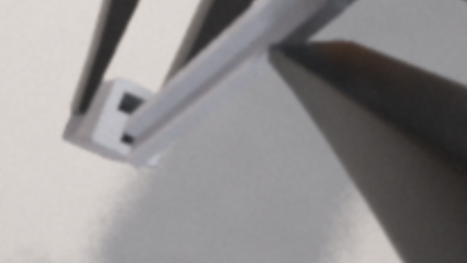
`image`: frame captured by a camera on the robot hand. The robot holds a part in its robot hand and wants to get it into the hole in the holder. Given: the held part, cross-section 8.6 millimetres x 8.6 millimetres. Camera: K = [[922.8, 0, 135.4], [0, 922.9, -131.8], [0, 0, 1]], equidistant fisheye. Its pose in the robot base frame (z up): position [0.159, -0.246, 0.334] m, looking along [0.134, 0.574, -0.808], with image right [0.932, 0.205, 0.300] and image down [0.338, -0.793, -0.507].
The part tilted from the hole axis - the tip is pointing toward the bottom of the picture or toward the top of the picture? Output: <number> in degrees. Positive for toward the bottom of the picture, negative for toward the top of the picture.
18
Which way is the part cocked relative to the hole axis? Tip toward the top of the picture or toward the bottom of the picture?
Down
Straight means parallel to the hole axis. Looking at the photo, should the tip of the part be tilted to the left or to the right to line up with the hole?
To the right.
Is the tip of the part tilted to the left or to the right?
The tip is tilted to the left.
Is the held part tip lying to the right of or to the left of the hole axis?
Left
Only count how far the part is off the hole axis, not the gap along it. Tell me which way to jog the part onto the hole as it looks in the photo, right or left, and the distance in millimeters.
Right, 1.5 millimeters
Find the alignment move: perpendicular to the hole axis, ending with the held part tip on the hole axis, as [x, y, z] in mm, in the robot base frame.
[0.1, 4.8, 1.4]
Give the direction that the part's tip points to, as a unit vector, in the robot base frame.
[-0.06, -0.07, -1.00]
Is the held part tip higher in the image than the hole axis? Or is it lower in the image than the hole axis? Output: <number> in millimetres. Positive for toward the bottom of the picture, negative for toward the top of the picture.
4.8
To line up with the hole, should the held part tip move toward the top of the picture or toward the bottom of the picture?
Up
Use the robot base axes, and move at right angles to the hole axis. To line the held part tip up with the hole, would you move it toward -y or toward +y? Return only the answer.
+y
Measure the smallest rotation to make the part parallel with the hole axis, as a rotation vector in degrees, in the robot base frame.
[20, -3, -1]
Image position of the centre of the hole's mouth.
[137, 122]
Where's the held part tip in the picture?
[138, 147]
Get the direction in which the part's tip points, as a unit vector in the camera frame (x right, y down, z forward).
[-0.37, 0.54, 0.75]
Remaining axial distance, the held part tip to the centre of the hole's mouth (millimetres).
Unclear when looking along the axis: roughly 0 to 17 mm. A look from the side would settle it.
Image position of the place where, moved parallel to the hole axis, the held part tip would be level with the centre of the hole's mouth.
[130, 146]
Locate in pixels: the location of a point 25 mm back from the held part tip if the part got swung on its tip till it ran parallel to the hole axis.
[173, 150]
